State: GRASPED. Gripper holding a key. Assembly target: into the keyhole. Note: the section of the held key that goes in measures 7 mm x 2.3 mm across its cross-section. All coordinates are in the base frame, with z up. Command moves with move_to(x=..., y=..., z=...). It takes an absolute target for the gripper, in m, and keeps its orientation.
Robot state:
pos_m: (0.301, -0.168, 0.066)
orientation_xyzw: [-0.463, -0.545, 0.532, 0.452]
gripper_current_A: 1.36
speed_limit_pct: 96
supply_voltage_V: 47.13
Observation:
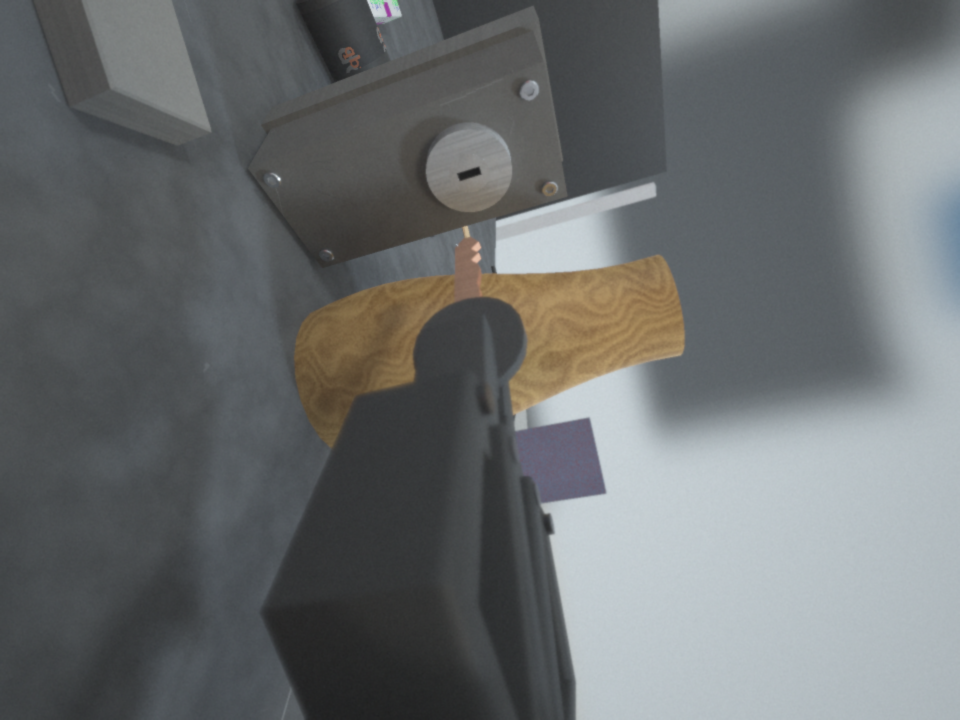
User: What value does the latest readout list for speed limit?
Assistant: 96%
